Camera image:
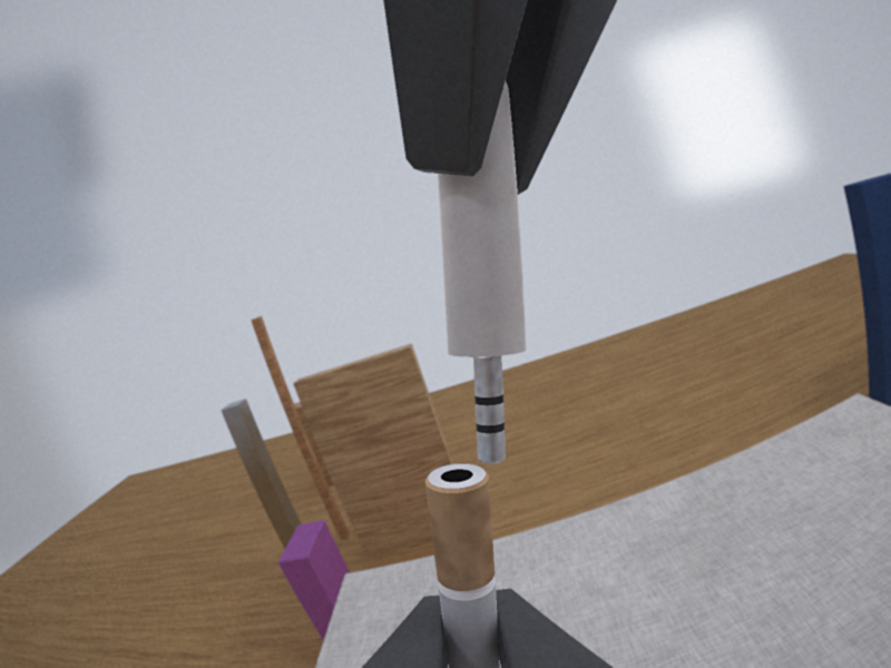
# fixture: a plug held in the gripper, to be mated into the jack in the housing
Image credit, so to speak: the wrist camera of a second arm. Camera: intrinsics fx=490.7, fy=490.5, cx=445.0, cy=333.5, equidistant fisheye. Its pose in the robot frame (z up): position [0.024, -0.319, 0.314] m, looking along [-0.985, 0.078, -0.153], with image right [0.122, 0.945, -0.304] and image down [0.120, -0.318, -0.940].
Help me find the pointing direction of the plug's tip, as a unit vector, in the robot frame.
[0.05, -0.26, -0.97]

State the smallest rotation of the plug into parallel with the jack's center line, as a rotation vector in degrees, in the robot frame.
[2, 3, -1]

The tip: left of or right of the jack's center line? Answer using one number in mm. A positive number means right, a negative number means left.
4

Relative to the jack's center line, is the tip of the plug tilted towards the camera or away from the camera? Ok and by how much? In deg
4° towards

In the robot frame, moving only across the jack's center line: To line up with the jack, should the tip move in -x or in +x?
+x

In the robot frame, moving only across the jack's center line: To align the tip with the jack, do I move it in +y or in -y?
-y

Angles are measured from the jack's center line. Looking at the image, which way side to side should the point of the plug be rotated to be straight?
Right

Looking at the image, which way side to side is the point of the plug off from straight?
Left

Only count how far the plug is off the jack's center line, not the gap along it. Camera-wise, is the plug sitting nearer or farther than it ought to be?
farther
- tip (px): (491, 460)
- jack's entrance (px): (456, 475)
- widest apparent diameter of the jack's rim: 33 px
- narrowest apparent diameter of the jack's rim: 14 px
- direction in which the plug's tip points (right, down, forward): [0.06, 0.99, 0.08]

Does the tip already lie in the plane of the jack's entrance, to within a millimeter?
yes
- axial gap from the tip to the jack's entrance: 0 mm
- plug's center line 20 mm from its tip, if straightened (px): (479, 303)
